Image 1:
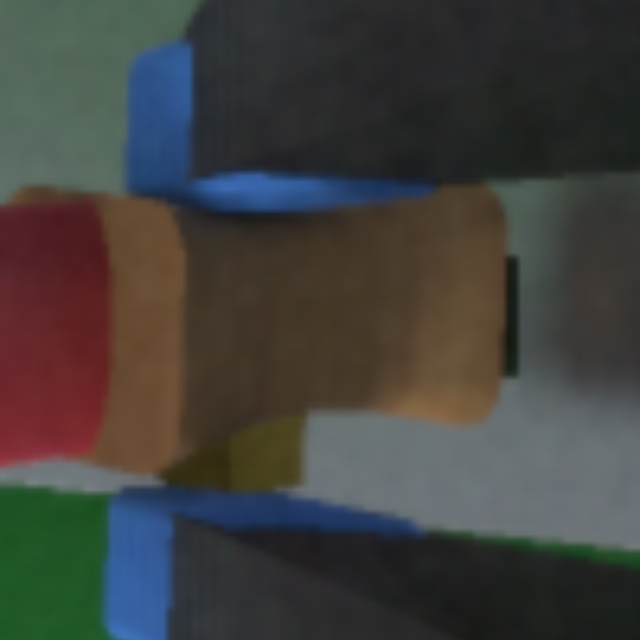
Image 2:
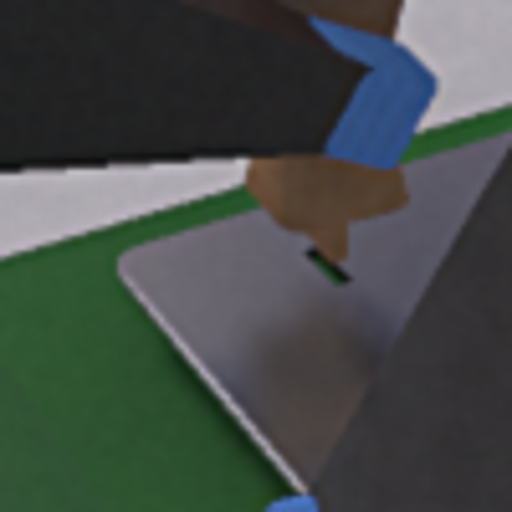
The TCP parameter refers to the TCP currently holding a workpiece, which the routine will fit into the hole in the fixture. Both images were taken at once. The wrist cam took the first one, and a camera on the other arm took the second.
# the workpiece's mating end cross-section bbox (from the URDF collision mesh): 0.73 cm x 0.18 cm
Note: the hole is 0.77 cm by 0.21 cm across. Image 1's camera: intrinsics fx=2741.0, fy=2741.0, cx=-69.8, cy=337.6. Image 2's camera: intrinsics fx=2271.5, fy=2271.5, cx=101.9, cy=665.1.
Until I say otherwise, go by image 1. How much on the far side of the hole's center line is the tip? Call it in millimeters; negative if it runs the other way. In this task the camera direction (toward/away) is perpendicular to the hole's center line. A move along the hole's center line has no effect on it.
-1.5
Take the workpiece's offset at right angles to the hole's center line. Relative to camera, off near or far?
Near
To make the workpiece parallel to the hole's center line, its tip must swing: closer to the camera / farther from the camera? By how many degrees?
1 deg farther
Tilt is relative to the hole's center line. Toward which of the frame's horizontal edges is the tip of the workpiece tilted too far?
Toward the top edge
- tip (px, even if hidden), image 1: (482, 286)
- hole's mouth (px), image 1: (504, 316)
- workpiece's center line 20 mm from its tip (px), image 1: (255, 310)
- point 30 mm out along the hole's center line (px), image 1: (164, 324)
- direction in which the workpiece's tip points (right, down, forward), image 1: [0.77, -0.08, 0.63]
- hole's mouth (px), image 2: (327, 265)
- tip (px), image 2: (325, 247)
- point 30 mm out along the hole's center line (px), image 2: (334, 17)
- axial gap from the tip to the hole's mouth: 4.1 mm
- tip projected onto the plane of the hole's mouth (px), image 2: (324, 278)
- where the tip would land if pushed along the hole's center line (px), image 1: (523, 285)
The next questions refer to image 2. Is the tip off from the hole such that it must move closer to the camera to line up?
no
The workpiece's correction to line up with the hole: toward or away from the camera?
Away
